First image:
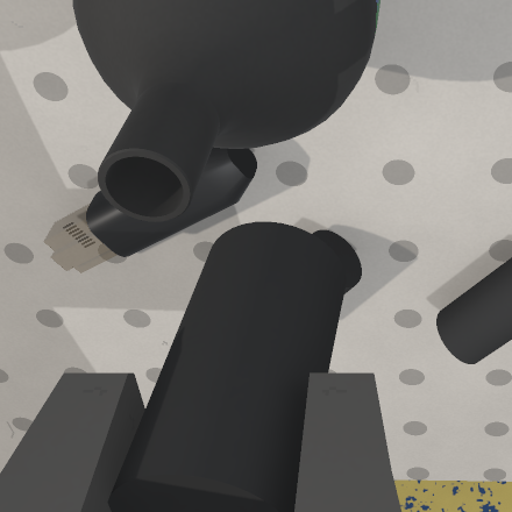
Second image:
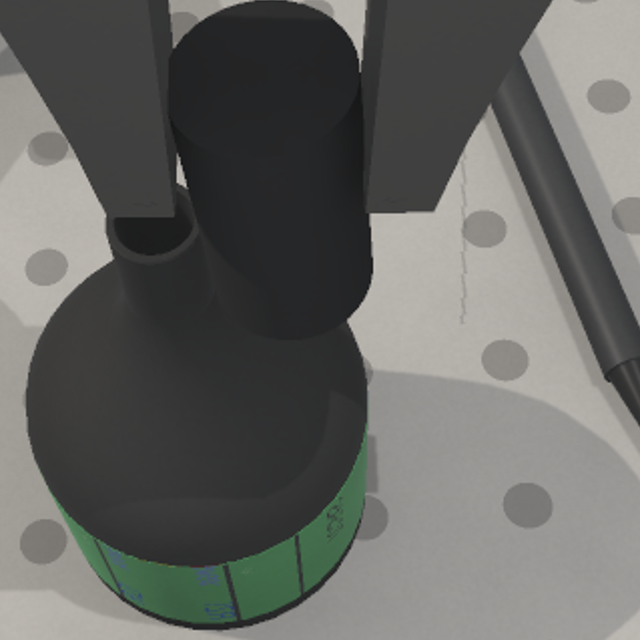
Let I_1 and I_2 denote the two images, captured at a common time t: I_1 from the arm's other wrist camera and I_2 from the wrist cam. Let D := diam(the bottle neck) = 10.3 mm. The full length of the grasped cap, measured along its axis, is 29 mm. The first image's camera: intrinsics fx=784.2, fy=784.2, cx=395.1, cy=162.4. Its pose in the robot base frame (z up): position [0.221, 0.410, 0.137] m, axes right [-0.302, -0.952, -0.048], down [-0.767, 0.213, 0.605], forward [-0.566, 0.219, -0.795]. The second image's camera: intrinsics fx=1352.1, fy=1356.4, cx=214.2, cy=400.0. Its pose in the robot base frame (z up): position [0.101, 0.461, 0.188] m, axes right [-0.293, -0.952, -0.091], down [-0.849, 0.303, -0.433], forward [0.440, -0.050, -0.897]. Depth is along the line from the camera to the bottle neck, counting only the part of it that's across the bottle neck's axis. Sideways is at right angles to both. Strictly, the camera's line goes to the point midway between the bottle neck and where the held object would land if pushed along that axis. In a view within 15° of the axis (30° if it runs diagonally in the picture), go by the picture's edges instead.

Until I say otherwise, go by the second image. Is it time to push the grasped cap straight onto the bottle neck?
Not yet. Swing the grasped cap's rear end 3° right, pivoting on its leading end. Shift the grasped cap 0.013 m left and 0.011 m farther from the camera. Then push it straight on.
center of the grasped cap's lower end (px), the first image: (277, 272)
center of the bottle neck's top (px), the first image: (144, 187)
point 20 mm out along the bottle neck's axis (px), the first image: (75, 331)
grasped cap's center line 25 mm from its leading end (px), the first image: (214, 480)
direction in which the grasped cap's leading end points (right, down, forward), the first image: [0.10, -0.60, 0.79]
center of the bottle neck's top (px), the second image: (154, 220)
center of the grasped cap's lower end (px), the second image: (293, 271)
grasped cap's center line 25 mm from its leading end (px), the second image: (265, 110)
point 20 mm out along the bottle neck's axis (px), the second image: (124, 96)
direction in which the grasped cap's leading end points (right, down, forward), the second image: [0.14, 0.43, 0.89]
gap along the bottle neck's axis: 0.003 m
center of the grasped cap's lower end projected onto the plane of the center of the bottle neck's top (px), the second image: (294, 289)
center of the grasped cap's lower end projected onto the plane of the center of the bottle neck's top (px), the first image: (282, 251)
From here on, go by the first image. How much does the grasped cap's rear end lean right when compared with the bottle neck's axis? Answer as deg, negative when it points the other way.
-3
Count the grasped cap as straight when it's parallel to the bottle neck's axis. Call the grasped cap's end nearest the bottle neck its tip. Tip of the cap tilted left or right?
Right
